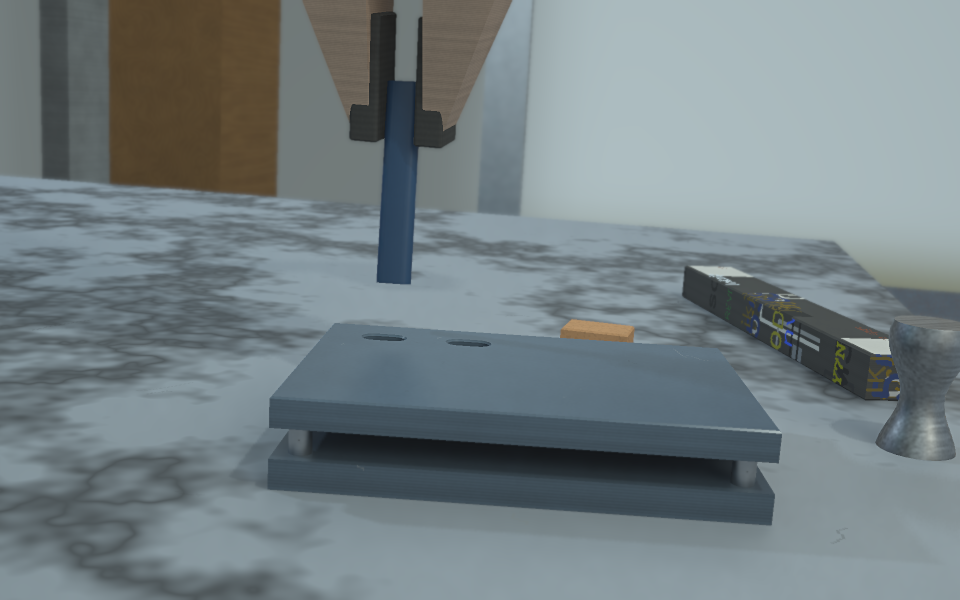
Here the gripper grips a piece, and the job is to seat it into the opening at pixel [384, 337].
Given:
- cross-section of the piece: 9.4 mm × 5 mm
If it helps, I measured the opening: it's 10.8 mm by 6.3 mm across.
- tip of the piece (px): [393, 283]
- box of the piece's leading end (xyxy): [376, 282, 410, 284]
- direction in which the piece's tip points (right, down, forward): [-0.06, 1.00, 0.05]
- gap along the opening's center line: 12 mm
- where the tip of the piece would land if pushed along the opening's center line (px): [391, 325]

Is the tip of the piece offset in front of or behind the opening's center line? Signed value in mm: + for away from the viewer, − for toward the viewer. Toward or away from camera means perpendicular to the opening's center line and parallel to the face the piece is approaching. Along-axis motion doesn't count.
+14

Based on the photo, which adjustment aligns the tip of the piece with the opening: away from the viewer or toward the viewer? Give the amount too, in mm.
14 mm toward

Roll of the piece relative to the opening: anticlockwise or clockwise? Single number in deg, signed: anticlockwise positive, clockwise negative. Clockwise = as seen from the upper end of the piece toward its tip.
-9.7

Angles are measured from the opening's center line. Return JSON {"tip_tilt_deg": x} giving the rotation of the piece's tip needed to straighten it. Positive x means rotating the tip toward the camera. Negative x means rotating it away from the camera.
{"tip_tilt_deg": -7.9}

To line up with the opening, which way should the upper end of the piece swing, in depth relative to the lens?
Toward the lens

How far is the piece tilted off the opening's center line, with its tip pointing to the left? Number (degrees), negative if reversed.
+0.8
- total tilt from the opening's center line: 7.9°
